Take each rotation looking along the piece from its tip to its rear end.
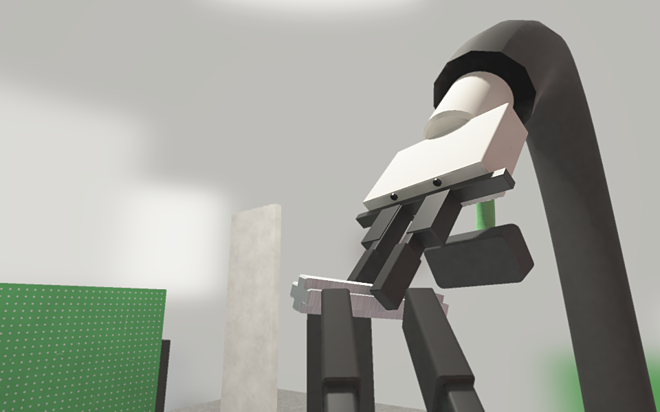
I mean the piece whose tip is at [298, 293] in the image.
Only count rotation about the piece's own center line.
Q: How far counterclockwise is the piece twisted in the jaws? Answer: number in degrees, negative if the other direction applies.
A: -17

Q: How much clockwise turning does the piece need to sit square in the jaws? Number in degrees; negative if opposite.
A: -17
